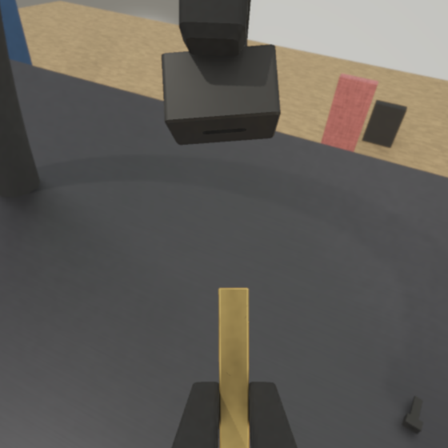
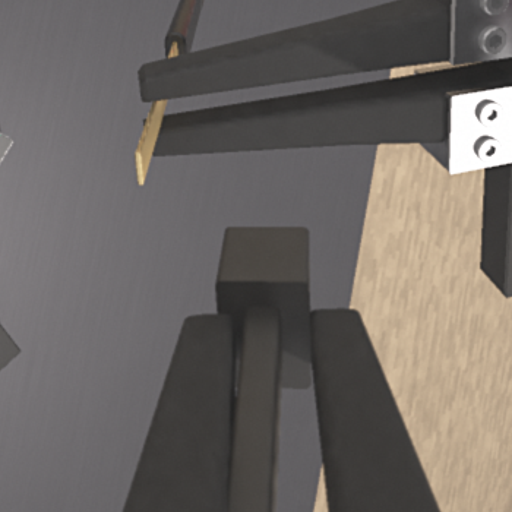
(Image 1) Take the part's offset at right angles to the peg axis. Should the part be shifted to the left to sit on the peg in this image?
No

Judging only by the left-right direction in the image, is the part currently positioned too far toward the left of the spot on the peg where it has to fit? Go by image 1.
Yes

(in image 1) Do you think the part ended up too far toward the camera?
Yes

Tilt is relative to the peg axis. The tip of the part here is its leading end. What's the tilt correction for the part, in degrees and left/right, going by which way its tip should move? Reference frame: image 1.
3° left

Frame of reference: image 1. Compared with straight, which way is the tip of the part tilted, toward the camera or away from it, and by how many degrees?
Toward the camera, 5°
